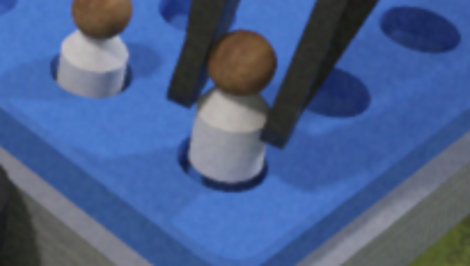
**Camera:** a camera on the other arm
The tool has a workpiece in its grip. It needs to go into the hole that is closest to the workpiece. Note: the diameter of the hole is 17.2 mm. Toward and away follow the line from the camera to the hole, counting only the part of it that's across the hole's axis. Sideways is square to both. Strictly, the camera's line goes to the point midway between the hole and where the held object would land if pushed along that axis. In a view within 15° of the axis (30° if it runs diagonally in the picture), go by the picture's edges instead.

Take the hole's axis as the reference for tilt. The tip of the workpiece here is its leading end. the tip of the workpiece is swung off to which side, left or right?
right
